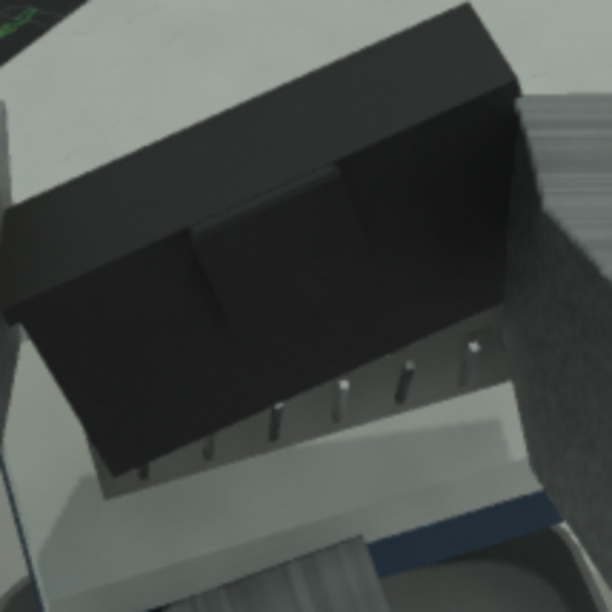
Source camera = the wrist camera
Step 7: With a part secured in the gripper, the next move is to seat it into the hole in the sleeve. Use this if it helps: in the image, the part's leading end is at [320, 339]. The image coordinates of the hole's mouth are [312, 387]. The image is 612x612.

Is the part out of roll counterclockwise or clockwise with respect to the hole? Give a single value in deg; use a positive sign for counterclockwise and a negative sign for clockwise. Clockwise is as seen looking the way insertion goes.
2

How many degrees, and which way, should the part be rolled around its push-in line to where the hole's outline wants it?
2° clockwise.

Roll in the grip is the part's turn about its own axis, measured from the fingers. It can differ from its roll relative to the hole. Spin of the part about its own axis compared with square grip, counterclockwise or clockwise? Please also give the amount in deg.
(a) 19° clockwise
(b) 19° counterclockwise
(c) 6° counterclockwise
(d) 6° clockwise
b

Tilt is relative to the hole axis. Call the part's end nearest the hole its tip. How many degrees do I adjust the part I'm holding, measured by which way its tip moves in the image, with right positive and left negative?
-20°

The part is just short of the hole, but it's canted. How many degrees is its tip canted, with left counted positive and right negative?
-20°

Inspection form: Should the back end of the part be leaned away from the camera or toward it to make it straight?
The back end should be leaned 8° toward the camera.

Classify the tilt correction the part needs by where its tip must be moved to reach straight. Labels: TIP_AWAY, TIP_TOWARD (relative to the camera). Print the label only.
TIP_AWAY

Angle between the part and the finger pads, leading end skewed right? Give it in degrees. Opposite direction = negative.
15

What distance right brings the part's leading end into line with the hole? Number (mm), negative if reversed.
0

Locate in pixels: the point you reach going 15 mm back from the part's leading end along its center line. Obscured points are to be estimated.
[273, 228]

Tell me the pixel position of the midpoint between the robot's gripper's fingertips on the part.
[259, 223]

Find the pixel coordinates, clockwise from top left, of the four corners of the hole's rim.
[75, 403], [507, 280], [546, 370], [104, 500]

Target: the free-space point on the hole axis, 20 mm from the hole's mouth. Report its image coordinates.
[330, 288]

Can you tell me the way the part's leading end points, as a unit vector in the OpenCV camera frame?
[0.29, 0.68, 0.68]

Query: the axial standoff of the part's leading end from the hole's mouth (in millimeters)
10

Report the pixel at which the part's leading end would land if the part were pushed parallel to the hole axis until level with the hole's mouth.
[312, 387]

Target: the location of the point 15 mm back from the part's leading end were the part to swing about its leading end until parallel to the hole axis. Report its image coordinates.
[335, 259]
